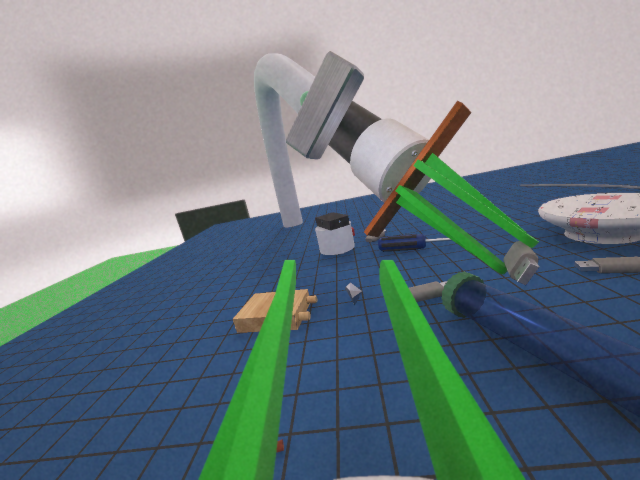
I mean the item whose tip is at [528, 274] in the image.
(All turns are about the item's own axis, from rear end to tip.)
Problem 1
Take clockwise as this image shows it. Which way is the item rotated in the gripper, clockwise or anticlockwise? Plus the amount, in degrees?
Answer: Anticlockwise, 12°
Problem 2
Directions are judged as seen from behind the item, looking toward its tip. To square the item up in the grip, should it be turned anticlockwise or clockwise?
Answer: Anticlockwise
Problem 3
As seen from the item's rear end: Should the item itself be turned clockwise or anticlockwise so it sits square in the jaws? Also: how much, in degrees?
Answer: Anticlockwise, 12°
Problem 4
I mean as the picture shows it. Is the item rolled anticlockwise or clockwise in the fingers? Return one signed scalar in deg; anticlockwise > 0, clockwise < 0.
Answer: 12
